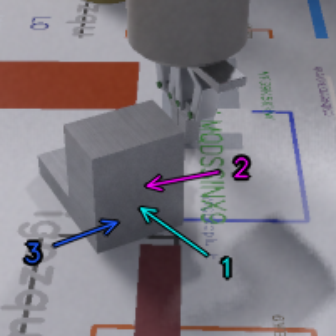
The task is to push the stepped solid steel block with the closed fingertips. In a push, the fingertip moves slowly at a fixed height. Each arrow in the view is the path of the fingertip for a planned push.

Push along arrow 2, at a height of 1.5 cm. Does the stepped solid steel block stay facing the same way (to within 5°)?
Yes
